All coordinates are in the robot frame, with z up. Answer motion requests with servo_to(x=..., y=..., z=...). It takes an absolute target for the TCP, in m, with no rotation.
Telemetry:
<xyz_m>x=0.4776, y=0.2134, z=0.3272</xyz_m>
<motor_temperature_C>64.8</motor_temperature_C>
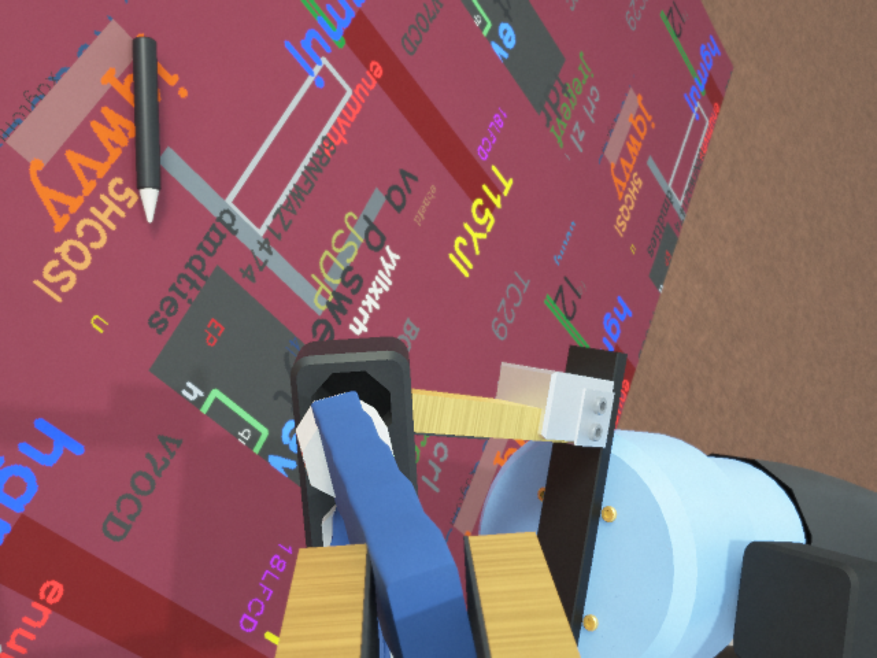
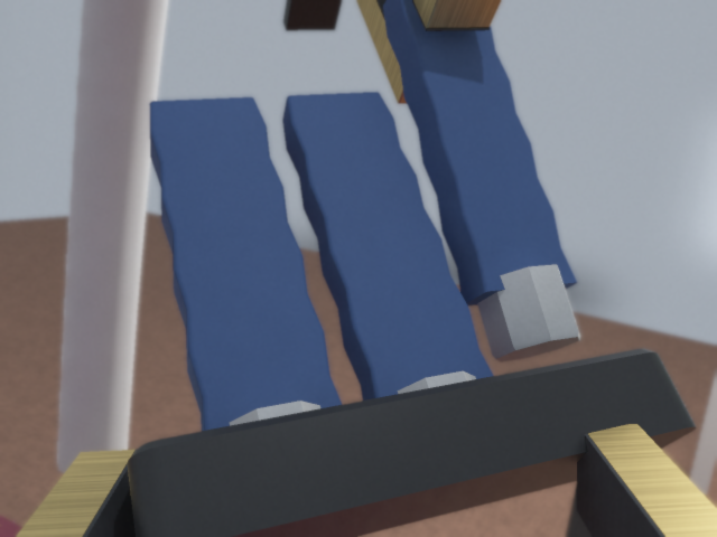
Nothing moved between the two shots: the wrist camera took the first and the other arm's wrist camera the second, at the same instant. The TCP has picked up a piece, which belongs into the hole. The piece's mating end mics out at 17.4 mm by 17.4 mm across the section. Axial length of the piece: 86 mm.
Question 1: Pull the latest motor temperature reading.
64.8 C
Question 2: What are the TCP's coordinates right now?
x=0.4776, y=0.2134, z=0.3272
